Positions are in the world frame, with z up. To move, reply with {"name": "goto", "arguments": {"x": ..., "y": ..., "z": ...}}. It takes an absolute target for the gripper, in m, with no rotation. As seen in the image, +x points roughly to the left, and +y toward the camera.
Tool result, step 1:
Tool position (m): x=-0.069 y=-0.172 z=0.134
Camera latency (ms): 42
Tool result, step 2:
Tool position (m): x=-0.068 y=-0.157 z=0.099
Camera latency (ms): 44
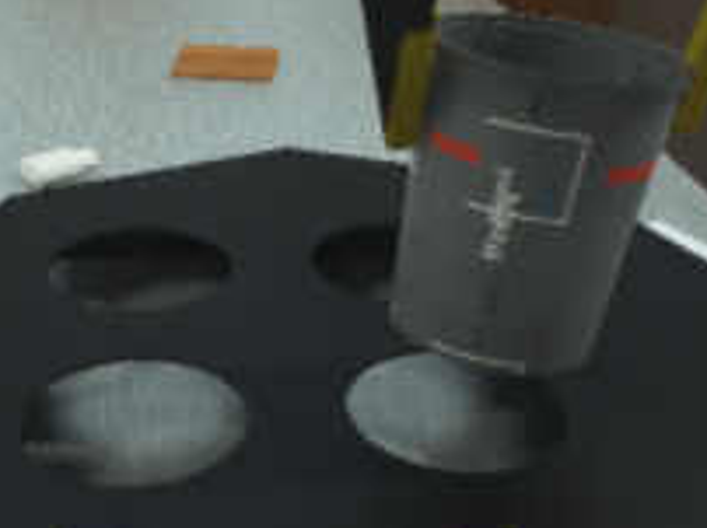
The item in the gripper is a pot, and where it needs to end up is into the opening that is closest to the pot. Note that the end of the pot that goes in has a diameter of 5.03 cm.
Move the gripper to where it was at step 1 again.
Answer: {"name": "goto", "arguments": {"x": -0.069, "y": -0.172, "z": 0.134}}
